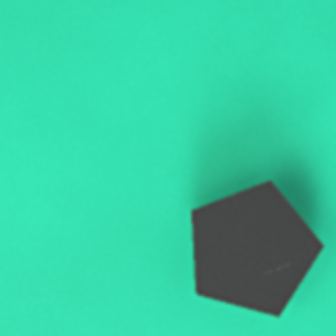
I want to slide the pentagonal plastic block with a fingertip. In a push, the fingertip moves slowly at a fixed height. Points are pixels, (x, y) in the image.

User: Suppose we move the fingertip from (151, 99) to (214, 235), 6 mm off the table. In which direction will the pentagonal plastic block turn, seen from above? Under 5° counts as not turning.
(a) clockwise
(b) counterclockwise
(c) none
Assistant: b
